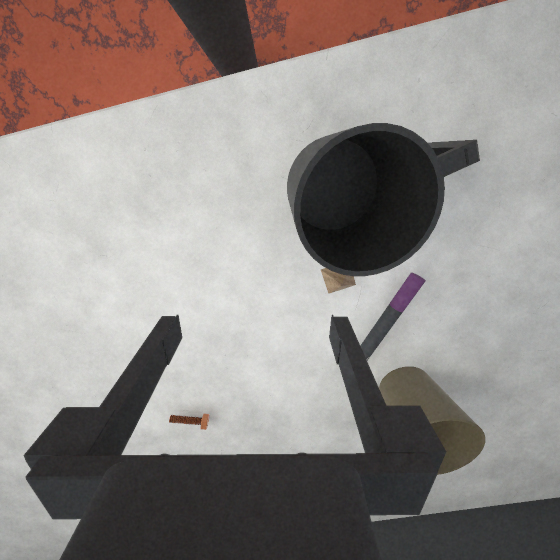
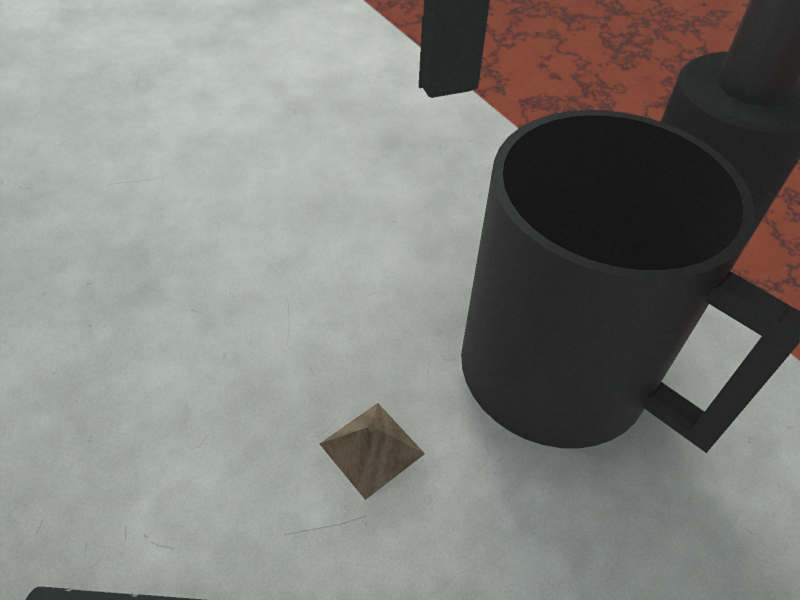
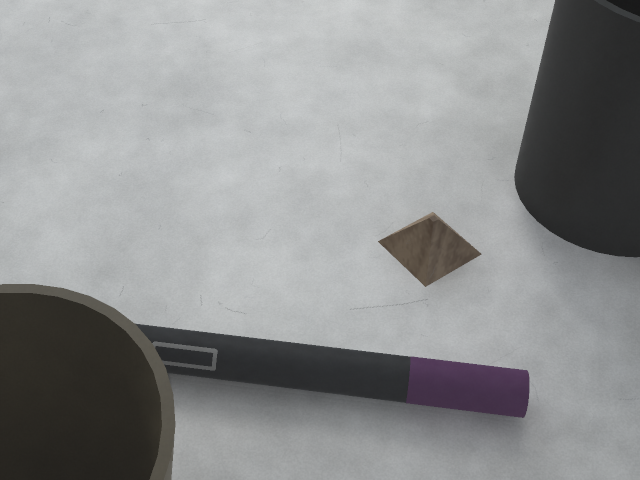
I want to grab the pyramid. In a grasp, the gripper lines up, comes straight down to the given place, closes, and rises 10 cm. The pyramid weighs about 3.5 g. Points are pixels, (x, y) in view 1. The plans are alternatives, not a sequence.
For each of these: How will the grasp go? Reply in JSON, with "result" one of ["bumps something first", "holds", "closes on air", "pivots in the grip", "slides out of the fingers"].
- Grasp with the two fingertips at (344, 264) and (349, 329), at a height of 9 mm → {"result": "slides out of the fingers"}
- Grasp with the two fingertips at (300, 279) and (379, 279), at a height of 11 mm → {"result": "slides out of the fingers"}
